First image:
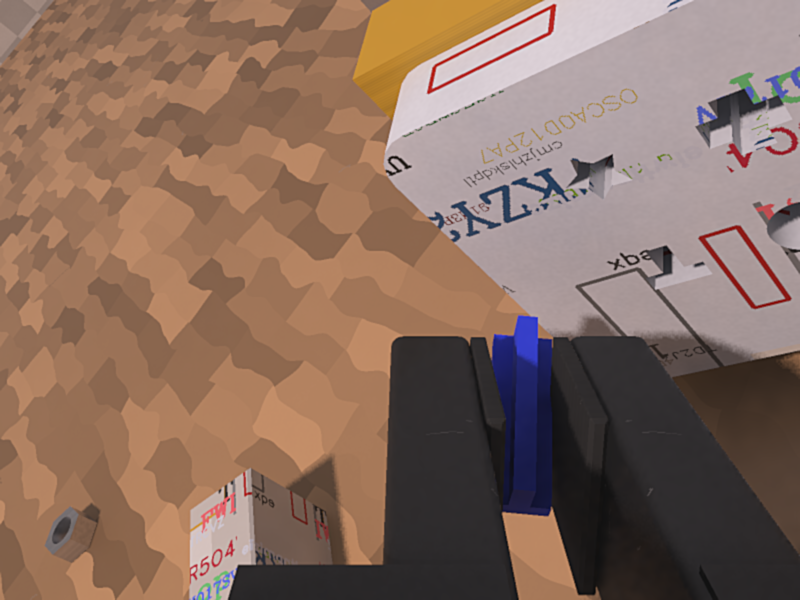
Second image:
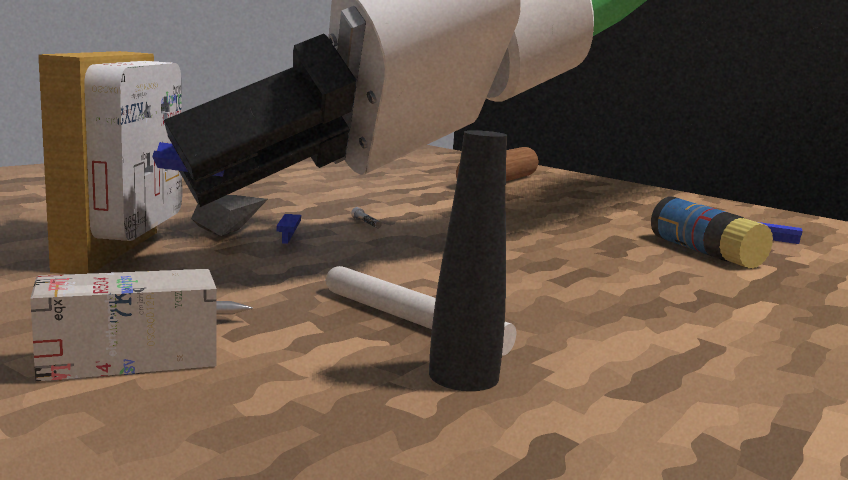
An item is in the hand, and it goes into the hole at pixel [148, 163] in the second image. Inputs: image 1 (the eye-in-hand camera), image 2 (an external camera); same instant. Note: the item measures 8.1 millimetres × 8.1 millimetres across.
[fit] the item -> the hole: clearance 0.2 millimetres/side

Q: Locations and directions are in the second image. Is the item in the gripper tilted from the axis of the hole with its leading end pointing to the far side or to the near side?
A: Near side
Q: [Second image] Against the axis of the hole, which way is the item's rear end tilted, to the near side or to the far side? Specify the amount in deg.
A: Far side, 3 degrees
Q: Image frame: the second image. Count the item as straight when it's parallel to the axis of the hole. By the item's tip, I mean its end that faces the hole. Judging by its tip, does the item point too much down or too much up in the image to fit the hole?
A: up
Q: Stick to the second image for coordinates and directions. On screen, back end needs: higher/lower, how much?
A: Higher, 3°
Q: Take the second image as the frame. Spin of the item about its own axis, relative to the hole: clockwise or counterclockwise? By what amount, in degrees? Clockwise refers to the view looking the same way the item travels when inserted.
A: Clockwise, 40 degrees
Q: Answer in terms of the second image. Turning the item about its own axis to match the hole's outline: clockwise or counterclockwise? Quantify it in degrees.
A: Counterclockwise, 40 degrees
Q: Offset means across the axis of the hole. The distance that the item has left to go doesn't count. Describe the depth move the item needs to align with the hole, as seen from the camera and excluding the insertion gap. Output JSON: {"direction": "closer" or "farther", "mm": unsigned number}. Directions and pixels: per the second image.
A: {"direction": "farther", "mm": 18.9}
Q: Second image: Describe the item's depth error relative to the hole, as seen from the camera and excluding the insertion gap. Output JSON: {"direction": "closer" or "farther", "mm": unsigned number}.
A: {"direction": "closer", "mm": 18.9}
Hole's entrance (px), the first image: (669, 265)
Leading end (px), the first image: (524, 331)
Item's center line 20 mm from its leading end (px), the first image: (521, 466)
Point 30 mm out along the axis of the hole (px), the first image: (669, 463)
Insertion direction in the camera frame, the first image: [0.16, -0.81, 0.56]
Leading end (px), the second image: (157, 153)
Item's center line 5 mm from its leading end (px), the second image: (170, 154)
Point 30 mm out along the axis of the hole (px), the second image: (222, 169)
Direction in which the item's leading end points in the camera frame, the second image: [-0.99, -0.13, -0.02]
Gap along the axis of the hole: 10.7 mm
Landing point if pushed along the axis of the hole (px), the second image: (129, 150)
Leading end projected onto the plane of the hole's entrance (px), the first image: (531, 269)
